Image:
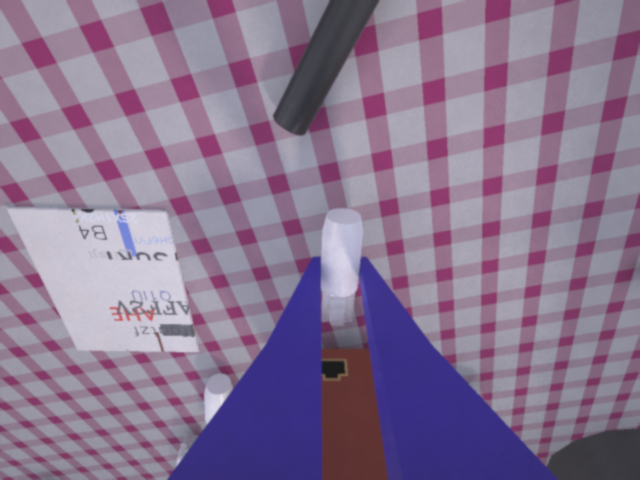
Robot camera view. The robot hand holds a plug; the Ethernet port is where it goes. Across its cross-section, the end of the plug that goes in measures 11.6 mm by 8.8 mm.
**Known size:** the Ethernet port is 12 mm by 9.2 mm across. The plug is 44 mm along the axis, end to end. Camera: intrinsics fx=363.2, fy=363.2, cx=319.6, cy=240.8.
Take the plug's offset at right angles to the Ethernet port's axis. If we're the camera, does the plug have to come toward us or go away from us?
toward us
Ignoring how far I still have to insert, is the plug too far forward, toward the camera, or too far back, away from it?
It's too far back.
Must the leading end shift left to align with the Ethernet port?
Yes
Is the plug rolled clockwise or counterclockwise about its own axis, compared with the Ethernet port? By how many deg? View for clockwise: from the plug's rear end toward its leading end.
Clockwise, 1°
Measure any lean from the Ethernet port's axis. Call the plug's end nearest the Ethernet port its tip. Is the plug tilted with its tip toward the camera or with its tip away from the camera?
It's tilted 3° with its tip toward the camera.
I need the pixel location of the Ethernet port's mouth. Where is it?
(331, 367)
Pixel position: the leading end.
(336, 316)
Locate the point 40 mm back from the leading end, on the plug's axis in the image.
(343, 226)
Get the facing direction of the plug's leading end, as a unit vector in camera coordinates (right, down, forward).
[-0.03, 0.86, 0.50]
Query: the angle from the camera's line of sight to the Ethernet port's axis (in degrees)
38°
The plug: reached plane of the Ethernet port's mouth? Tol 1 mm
No
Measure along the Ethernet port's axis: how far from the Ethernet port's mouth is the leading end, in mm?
30.0 mm
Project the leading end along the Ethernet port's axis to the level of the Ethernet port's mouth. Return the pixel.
(334, 365)
